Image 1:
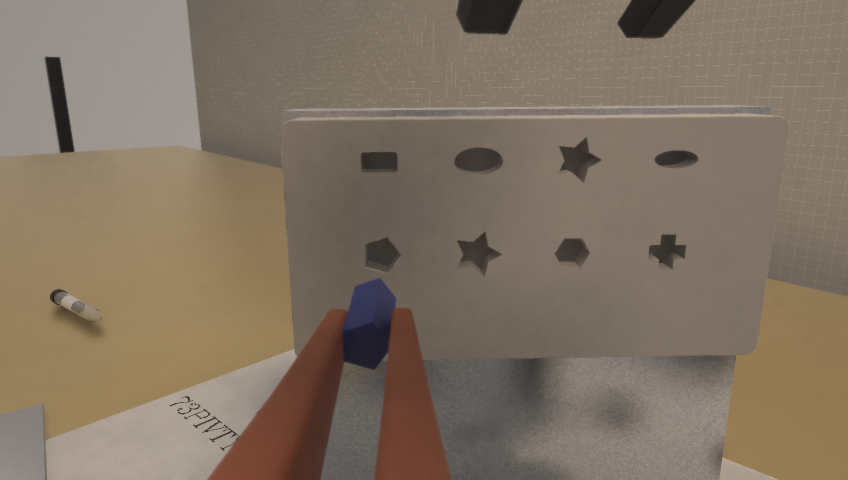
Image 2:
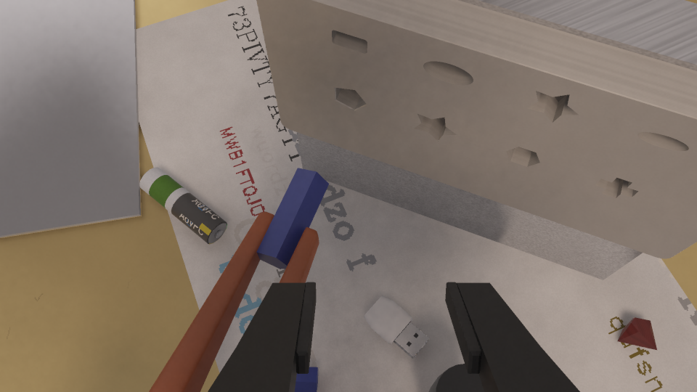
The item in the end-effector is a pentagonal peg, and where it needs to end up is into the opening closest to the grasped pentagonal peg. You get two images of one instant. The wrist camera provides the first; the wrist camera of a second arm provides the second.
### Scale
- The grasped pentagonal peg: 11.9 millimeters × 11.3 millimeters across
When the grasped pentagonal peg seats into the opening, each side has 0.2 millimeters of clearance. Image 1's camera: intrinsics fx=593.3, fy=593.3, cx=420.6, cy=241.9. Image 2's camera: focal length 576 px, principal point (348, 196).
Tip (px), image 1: (373, 298)
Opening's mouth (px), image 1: (381, 255)
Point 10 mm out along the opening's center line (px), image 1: (380, 264)
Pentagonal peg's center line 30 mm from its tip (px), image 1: (365, 342)
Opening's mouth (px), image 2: (349, 98)
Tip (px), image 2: (312, 177)
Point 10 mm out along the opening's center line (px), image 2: (338, 121)
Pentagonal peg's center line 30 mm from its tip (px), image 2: (275, 256)
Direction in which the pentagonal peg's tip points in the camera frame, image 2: [0.37, -0.85, 0.38]
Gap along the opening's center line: 32.2 mm
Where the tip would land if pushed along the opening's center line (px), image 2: (347, 103)
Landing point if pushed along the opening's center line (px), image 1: (379, 264)
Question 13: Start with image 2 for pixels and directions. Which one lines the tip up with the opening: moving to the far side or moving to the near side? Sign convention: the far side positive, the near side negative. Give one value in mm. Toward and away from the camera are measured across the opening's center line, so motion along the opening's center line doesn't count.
-3.1
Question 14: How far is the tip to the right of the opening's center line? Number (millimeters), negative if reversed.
0.0
